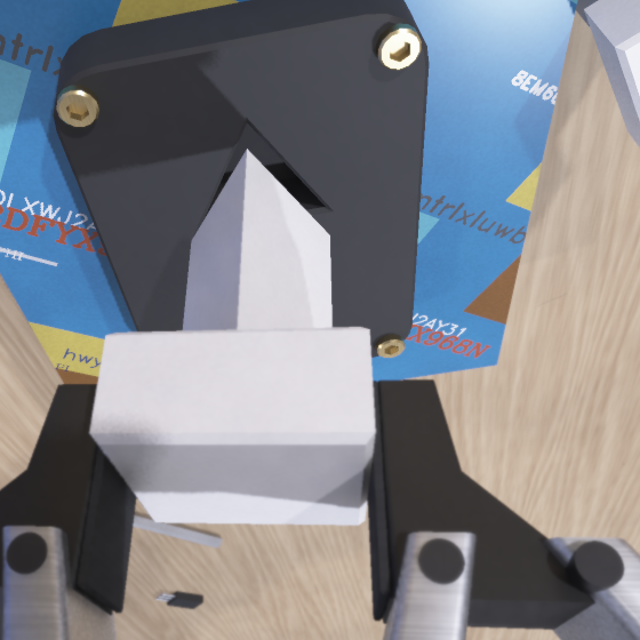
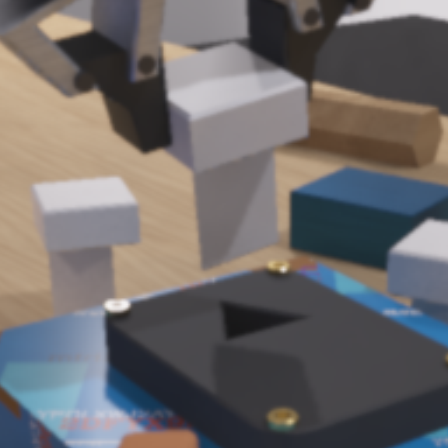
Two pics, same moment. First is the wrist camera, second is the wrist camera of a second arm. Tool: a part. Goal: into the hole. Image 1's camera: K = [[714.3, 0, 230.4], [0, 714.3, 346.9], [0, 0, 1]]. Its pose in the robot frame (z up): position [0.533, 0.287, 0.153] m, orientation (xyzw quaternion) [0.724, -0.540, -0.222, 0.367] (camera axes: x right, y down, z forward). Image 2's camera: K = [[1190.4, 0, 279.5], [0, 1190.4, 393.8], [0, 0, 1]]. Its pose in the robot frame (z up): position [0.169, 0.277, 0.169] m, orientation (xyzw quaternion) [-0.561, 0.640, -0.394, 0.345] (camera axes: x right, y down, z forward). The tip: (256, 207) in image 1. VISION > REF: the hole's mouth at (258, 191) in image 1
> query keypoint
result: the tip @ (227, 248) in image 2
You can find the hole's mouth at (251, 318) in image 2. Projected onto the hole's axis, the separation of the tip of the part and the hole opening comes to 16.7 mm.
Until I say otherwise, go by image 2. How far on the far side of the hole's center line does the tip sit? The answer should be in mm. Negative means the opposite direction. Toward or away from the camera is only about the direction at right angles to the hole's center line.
8.3
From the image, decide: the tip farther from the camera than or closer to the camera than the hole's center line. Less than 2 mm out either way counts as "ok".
Farther
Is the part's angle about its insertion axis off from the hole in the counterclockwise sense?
No.
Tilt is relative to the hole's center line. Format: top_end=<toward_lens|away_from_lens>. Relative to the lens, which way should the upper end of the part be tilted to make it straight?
top_end=away_from_lens
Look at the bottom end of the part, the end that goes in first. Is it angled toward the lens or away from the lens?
away
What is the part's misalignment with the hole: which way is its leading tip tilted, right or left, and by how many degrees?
Right, 3 degrees
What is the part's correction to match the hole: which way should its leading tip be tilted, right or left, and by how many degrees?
Left, 3 degrees
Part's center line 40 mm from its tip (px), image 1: (246, 434)
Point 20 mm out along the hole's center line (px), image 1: (269, 265)
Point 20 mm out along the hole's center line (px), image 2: (250, 246)
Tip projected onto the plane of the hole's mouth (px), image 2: (228, 306)
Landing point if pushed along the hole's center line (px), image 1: (247, 146)
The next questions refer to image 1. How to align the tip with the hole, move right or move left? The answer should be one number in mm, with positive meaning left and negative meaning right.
-0.7
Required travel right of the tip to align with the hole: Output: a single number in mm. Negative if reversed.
0.7
